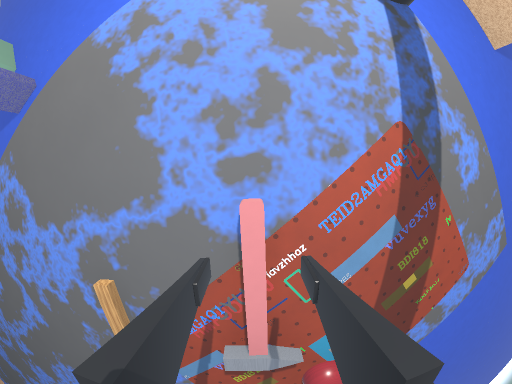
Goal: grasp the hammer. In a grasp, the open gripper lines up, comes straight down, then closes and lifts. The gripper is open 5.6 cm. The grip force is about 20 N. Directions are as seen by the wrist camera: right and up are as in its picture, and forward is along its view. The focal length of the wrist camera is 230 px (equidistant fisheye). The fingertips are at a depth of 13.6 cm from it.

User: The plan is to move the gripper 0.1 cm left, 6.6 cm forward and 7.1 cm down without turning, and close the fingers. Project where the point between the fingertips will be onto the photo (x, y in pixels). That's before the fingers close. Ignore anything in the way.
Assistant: (254, 312)

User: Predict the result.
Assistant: It's held firmly, and lifts cleanly.
